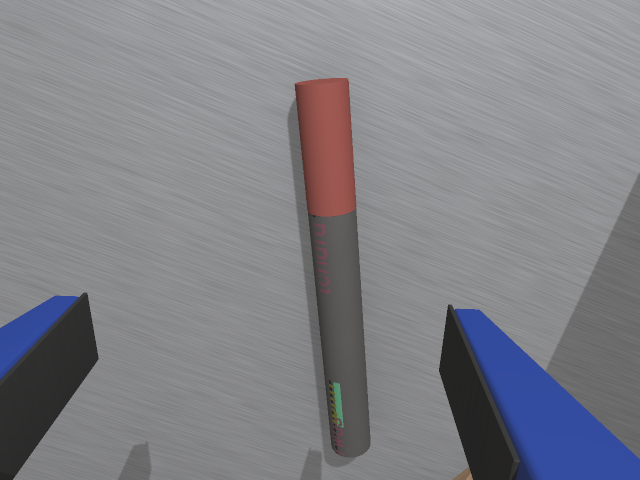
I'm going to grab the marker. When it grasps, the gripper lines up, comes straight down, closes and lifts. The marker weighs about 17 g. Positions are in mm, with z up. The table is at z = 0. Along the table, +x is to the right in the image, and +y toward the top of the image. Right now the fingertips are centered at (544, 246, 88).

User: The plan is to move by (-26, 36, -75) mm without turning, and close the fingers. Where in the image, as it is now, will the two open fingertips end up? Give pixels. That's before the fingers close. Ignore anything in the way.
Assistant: (98, 81) and (312, 87)

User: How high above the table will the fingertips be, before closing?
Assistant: 13 mm

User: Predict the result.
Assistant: A finger hits the marker on the way in.

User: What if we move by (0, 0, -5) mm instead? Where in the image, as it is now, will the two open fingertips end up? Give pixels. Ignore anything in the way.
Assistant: (104, 313) and (438, 324)
